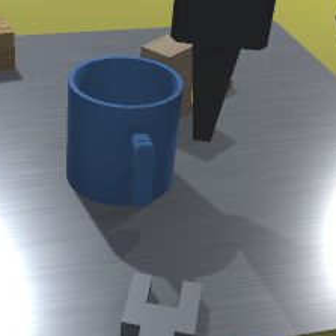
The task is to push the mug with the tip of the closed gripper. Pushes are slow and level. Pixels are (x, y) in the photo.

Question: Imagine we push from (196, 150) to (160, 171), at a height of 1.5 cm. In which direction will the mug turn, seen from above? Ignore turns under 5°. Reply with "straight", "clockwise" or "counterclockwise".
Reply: clockwise
